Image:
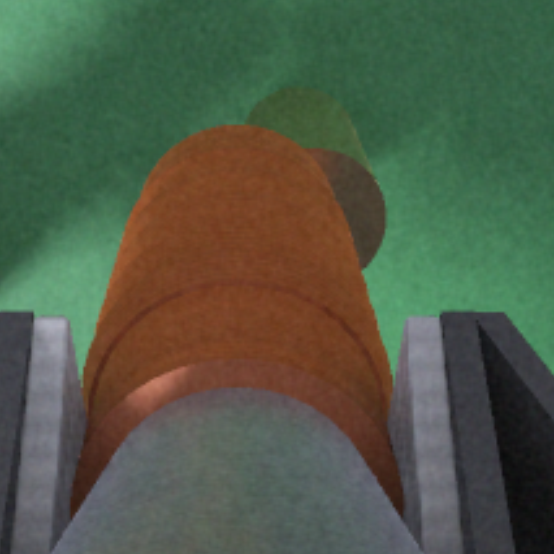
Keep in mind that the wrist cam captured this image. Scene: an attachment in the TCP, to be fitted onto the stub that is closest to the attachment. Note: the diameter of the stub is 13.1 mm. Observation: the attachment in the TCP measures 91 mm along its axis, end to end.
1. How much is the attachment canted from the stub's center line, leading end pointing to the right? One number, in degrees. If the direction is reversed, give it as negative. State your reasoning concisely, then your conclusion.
Leading end at (237, 223)
50 mm back along its center line: (237, 450)
If it were straight, that would be at (237, 450)
The difference has a component of 0.0 px to the right
At about 18.0 px/mm, that's 0.0 / 18.0 = 0.0 mm
Its tail end leans asin(0.0 / 50) = 0° that way
=> 0
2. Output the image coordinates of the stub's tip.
(313, 220)
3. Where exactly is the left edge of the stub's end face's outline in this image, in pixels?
(241, 220)
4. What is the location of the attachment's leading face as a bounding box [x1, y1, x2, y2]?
[137, 124, 336, 318]
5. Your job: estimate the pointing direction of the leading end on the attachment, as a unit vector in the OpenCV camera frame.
[0.00, -0.33, 0.95]
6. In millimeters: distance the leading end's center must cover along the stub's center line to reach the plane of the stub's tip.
Unclear from nearly end-on: about 0 to 5 mm. A look from the side would help.
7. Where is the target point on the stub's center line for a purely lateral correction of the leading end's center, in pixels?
(314, 222)
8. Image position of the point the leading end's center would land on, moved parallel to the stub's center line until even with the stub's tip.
(237, 220)
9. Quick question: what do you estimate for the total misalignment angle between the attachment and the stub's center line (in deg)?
0 degrees
